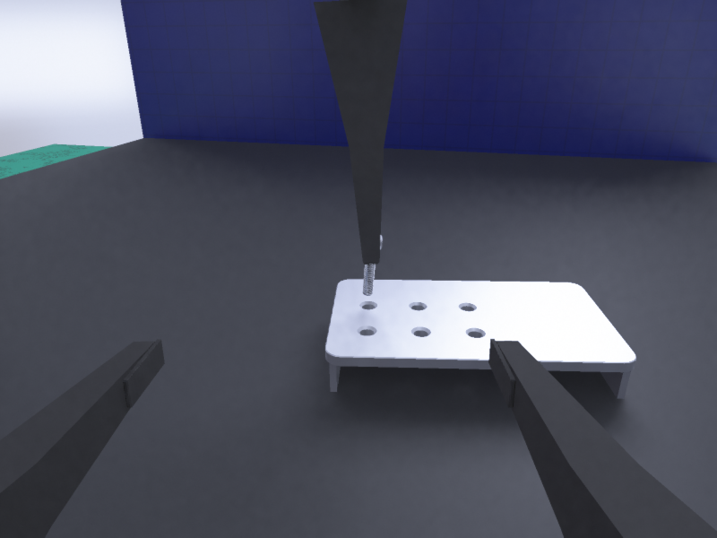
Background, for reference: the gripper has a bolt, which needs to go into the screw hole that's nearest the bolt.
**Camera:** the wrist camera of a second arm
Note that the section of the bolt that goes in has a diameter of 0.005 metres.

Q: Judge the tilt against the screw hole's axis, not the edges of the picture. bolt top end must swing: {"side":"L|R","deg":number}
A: {"side":"L","deg":4}

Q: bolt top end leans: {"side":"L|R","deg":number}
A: {"side":"R","deg":4}

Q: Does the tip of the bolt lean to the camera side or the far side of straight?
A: It leans to the far side, by 16°.

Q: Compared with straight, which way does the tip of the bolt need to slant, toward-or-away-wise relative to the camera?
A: Toward the camera
